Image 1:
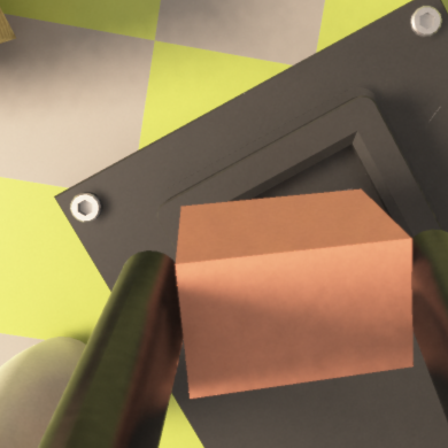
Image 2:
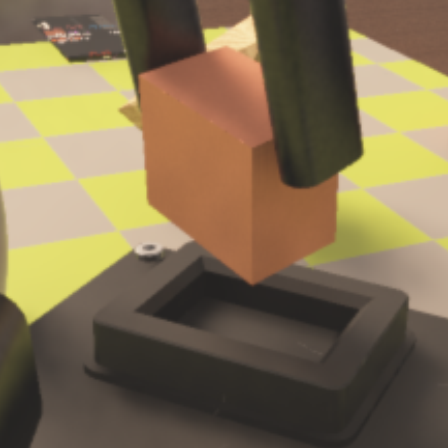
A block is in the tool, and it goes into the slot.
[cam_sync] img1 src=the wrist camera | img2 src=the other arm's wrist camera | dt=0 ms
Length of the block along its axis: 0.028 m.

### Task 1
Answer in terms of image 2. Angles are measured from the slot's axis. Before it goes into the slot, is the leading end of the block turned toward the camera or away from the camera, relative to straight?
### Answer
away
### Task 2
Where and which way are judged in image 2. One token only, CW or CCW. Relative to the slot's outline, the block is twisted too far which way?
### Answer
CW
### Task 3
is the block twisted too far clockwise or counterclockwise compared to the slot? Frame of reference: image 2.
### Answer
clockwise
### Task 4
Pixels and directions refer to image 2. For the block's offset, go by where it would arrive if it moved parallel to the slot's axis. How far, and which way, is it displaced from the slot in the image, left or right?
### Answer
3.8 mm left
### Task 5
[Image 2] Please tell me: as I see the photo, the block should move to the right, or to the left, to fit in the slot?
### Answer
To the right
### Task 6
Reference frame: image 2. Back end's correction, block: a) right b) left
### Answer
a
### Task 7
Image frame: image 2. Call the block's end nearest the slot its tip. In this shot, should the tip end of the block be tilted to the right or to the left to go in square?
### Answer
It should be tilted to the left.
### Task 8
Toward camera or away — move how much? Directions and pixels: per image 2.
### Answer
4.3 mm toward the camera.
